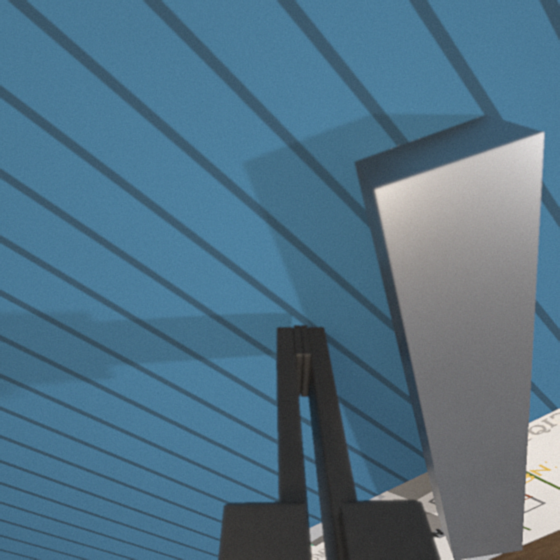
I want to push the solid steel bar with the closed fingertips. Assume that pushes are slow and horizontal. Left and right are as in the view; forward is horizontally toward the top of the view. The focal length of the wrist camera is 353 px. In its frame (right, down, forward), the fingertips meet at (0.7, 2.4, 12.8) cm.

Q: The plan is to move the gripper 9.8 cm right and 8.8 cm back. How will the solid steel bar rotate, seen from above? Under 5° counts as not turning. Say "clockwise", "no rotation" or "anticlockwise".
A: anticlockwise

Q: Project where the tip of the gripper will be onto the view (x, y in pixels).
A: (489, 471)

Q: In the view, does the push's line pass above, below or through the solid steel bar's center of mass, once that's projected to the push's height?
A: Below it

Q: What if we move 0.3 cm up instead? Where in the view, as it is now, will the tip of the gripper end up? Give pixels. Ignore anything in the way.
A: (299, 350)
